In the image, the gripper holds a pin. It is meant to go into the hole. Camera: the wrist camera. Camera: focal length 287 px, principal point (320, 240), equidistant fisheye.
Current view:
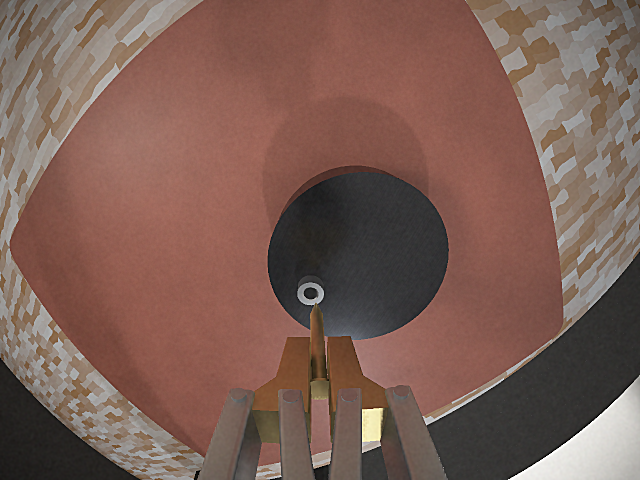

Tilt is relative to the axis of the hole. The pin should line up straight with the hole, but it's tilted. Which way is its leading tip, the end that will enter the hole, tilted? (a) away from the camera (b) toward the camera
b

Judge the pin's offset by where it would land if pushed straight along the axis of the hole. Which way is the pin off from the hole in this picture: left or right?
right

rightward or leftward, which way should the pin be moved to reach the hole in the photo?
leftward

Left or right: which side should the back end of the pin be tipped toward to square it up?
Left

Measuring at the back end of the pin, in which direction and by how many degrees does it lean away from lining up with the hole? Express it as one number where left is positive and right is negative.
-2°

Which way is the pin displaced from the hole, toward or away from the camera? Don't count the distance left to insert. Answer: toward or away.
toward
